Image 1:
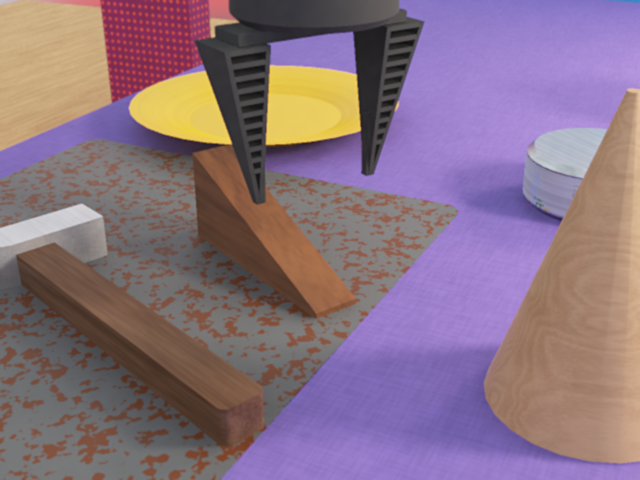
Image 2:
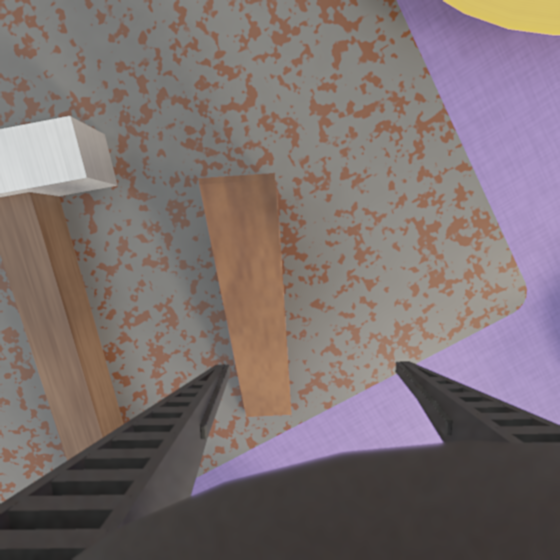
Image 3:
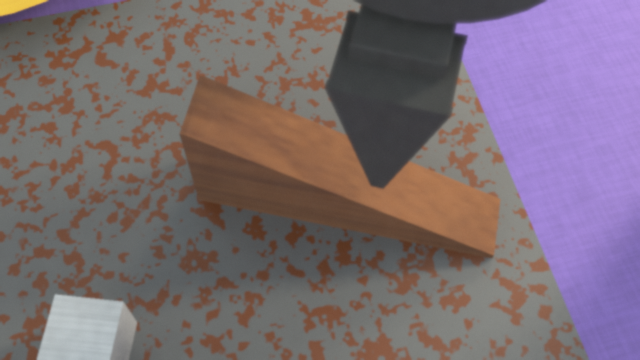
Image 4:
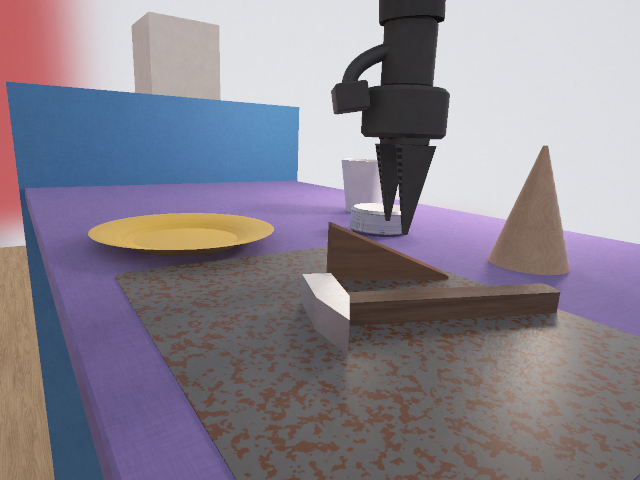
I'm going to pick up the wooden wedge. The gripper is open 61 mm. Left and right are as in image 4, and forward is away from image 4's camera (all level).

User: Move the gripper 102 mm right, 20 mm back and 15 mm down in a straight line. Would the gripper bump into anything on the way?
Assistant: No
